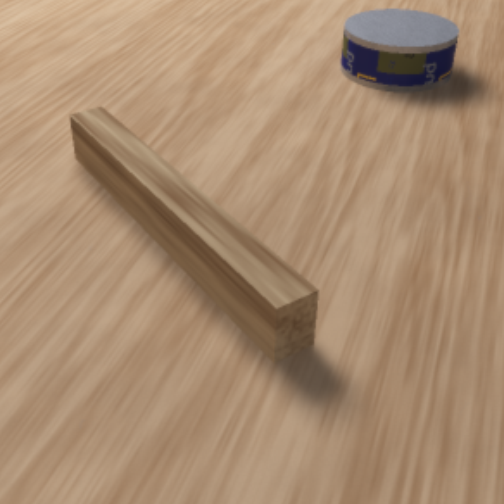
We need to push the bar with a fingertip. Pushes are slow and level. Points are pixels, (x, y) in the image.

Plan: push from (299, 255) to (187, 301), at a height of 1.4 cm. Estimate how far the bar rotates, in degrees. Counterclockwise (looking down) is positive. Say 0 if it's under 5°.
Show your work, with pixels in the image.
In the image, it goes mostly left.
The center of mass is at (171, 210).
The push's line passes below the center of mass.
Pushing left, below the center of mass, turns it clockwise.
Answer: -22
